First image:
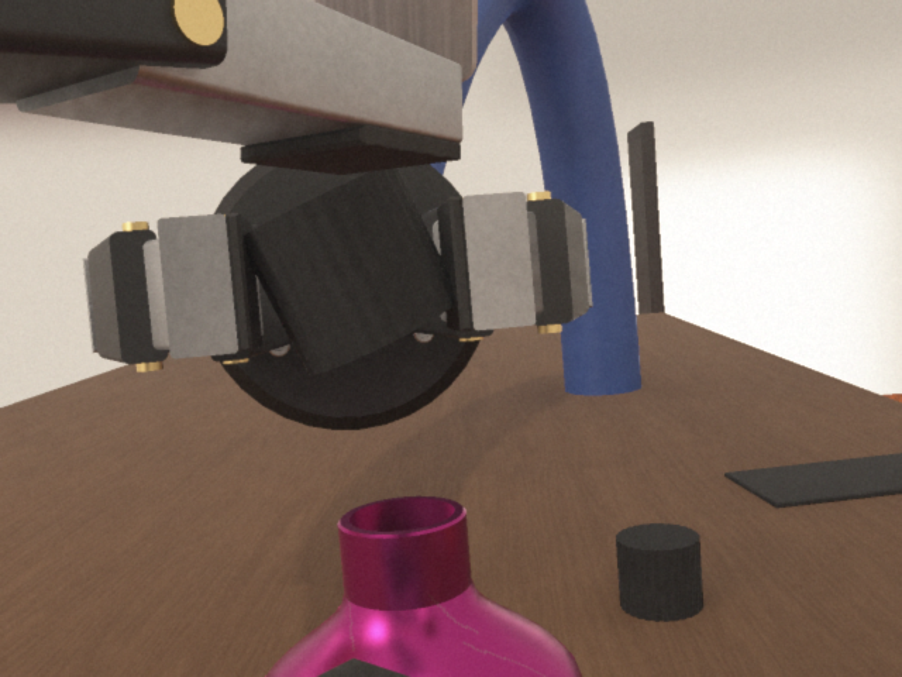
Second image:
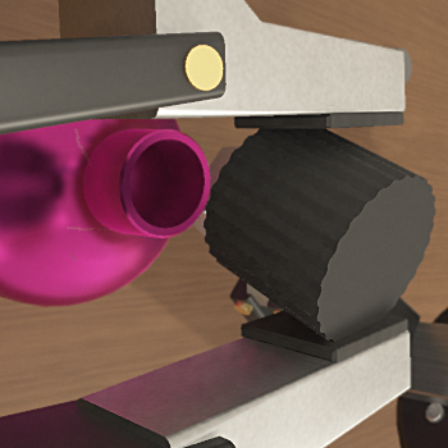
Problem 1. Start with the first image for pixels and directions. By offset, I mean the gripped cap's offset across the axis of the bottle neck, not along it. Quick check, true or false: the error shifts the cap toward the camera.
False
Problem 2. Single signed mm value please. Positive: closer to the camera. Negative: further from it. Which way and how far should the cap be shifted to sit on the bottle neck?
2.1
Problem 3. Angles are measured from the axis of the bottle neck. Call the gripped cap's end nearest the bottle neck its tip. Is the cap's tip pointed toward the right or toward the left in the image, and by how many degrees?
Toward the right, 22°
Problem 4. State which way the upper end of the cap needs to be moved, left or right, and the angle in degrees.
Right, 22 degrees
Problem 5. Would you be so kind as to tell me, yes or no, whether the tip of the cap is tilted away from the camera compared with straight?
Yes
